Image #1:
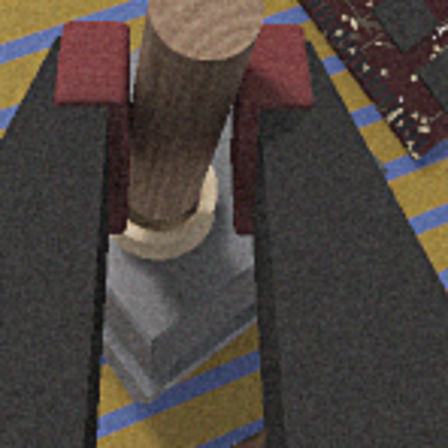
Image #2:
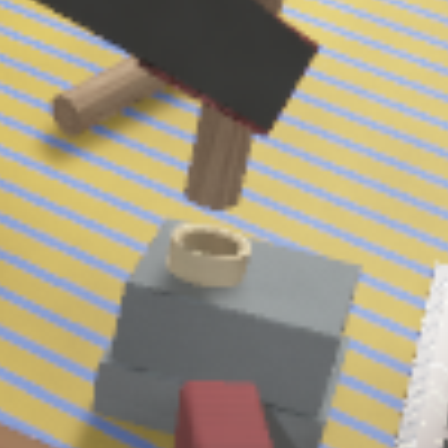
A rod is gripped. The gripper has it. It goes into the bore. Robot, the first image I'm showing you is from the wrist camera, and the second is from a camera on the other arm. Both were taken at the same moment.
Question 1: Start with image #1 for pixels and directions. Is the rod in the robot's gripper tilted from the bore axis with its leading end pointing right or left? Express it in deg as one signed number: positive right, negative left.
-4
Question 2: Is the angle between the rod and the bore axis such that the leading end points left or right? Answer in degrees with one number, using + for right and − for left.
-4
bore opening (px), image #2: (211, 240)
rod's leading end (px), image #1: (160, 179)
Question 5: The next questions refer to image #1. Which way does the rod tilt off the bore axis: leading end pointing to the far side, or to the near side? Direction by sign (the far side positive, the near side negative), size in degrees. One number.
6
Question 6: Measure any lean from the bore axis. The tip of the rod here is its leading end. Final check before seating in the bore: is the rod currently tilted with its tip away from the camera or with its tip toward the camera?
It is tilted with its tip 6° away from the camera.
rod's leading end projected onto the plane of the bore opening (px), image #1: (160, 208)
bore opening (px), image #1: (158, 187)
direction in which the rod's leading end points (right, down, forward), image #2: [-0.08, 0.79, 0.61]
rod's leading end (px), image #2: (211, 195)
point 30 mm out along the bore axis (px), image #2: (241, 111)
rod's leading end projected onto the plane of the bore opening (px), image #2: (201, 243)
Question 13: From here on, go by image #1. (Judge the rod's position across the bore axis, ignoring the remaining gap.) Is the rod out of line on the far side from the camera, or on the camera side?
On the camera side, 3.4 mm.
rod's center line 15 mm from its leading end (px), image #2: (224, 133)
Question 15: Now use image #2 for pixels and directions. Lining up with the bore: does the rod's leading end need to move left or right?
right
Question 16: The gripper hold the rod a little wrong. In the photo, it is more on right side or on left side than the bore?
Left side
